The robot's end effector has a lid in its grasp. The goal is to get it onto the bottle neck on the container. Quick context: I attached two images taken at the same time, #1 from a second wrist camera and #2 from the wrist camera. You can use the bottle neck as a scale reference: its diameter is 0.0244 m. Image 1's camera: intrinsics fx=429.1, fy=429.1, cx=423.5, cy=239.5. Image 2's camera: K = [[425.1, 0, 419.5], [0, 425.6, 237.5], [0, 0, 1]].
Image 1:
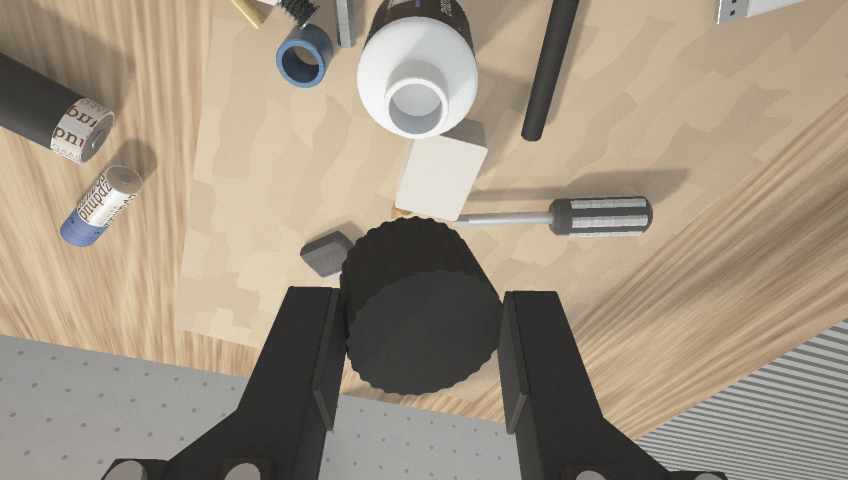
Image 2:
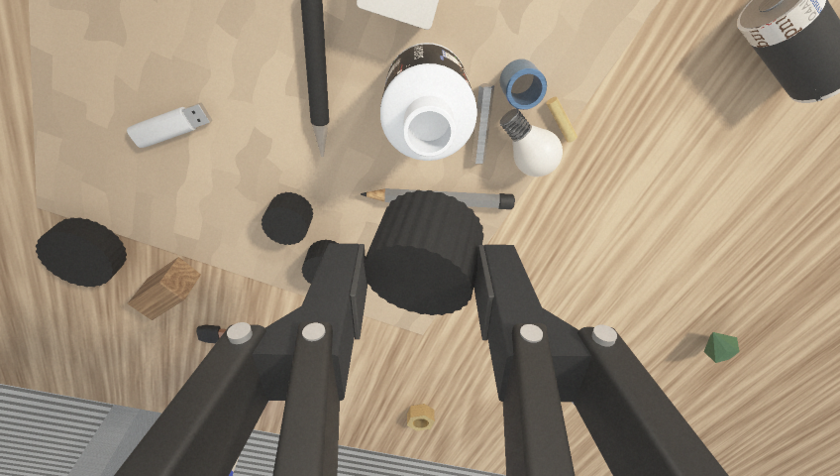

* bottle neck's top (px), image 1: (415, 110)
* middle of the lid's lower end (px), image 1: (407, 276)
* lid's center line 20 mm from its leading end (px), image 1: (427, 334)
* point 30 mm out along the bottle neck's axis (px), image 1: (412, 154)
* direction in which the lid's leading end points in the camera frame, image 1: [-0.22, -0.49, 0.84]
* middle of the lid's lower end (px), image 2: (433, 228)
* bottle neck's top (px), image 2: (429, 132)
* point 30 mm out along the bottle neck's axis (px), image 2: (431, 160)
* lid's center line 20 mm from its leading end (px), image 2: (417, 280)
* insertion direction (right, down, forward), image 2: [0.00, -0.58, 0.82]
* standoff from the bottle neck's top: 81 mm
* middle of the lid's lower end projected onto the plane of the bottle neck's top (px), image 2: (428, 130)
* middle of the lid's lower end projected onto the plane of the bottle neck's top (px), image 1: (417, 112)
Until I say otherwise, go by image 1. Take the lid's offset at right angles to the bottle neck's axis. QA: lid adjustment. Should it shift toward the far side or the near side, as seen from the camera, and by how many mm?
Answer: Near side, 1 mm
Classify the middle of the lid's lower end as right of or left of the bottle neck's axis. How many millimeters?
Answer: right, 1 mm
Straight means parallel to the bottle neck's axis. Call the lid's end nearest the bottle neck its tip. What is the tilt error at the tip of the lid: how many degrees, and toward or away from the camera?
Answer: 14° away from the camera
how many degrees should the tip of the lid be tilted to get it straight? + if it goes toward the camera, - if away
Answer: +14°
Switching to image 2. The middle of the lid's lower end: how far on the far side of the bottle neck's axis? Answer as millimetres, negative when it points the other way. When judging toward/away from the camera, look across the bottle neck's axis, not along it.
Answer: -1
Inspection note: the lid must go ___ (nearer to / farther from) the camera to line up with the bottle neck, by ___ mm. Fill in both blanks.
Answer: Farther from, 1 mm
